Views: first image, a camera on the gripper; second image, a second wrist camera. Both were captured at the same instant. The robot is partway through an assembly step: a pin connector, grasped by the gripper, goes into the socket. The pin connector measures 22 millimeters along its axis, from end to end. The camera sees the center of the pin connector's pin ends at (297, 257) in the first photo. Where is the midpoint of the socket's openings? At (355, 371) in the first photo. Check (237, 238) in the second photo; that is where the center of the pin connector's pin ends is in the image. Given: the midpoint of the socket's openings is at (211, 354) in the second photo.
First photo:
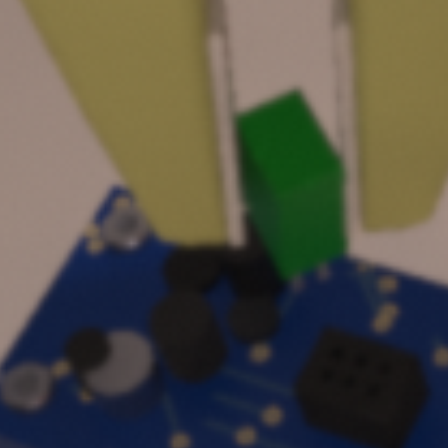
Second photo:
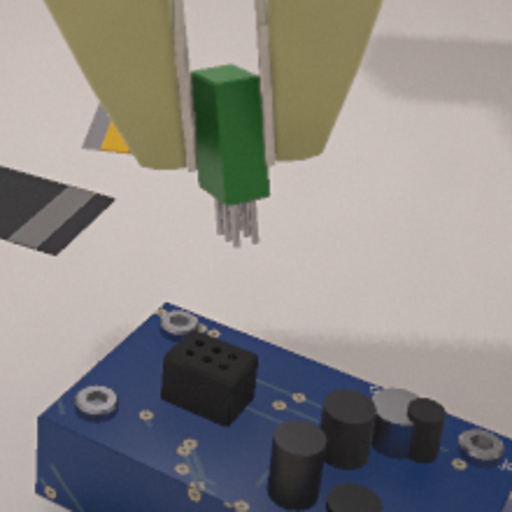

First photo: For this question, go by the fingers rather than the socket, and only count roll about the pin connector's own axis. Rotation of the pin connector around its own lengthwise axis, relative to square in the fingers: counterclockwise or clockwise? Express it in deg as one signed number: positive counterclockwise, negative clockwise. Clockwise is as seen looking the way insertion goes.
23

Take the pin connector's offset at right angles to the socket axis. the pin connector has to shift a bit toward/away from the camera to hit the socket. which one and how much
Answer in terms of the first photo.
toward, 1 mm

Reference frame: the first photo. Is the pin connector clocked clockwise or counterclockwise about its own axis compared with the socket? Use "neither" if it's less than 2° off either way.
Clockwise

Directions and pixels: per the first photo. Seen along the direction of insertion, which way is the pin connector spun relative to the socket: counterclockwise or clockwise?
It's spun clockwise.

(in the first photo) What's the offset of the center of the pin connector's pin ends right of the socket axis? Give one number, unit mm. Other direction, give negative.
-2

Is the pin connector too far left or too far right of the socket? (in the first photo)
left

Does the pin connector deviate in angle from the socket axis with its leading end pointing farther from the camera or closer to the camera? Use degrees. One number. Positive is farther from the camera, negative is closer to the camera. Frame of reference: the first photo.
12

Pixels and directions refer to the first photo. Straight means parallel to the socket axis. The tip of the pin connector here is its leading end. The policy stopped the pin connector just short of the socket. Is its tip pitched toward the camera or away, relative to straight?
Its tip is pitched away from the camera.

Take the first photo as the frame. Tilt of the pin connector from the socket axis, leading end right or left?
Left

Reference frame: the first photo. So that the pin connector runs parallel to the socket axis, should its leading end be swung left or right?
Right
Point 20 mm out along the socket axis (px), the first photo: (314, 254)
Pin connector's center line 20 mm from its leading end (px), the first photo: (289, 150)
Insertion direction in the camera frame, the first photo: [0.23, 0.64, 0.73]
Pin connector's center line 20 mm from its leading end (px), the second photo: (225, 85)
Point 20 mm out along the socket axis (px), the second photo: (224, 223)
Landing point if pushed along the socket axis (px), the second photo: (225, 359)
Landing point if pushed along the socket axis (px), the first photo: (336, 365)
